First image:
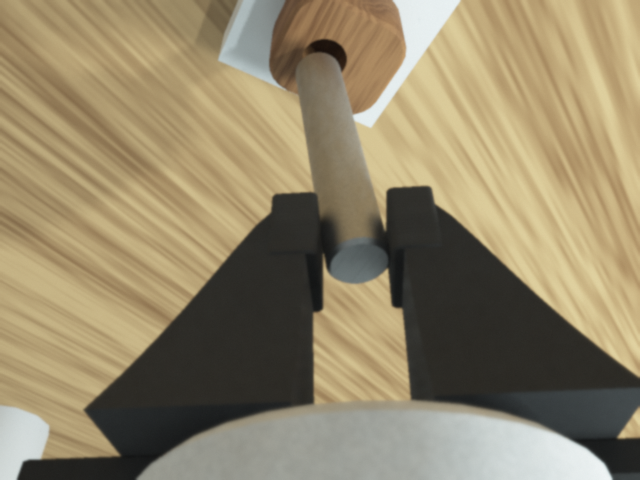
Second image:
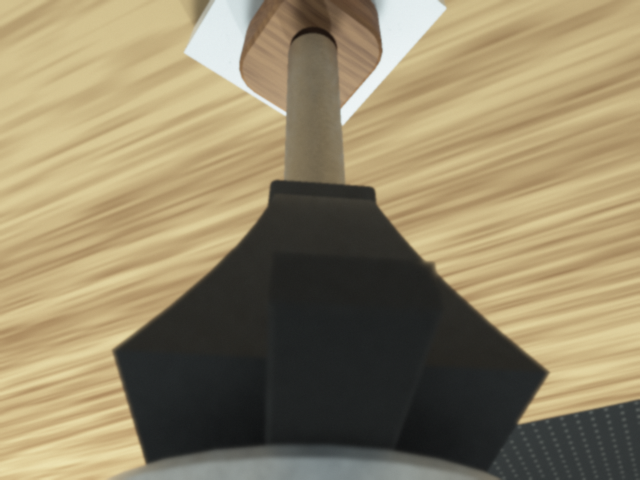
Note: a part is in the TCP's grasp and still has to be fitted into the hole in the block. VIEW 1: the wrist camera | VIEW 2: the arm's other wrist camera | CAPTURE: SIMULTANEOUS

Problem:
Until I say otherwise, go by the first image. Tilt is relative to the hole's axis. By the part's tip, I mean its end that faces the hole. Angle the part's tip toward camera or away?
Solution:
toward

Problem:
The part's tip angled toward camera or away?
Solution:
away

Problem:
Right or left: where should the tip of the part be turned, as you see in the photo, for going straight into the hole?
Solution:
right

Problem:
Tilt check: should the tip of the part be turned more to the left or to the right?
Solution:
right

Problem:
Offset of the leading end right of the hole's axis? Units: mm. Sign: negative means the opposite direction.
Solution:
-2

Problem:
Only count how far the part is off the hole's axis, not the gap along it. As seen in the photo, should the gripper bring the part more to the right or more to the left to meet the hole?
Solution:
It should bring it more to the right.
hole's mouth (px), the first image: (324,59)
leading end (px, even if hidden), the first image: (317,72)
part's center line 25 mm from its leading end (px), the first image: (326,114)
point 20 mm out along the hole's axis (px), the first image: (324,94)
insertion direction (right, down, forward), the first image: [-0.01, -0.73, 0.69]
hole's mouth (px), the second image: (313,50)
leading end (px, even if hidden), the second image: (312,53)
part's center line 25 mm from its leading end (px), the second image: (313,107)
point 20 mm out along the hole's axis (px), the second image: (312,82)
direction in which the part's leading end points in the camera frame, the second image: [-0.03, -0.77, 0.64]
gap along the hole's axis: 7 mm
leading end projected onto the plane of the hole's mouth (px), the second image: (313,43)
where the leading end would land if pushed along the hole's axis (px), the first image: (317,60)
